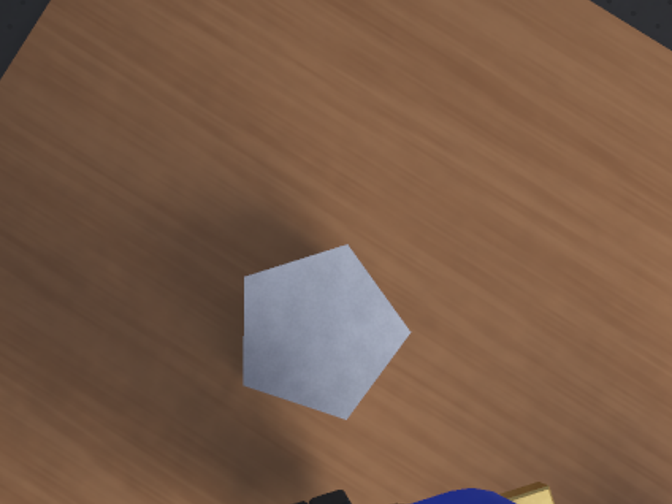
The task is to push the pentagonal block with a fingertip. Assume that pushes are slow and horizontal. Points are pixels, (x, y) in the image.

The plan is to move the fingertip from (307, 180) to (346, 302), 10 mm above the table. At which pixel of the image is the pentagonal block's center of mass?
(315, 335)

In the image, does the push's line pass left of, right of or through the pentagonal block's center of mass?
Right of it

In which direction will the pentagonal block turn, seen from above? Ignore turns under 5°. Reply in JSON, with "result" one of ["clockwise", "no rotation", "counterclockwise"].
{"result": "clockwise"}
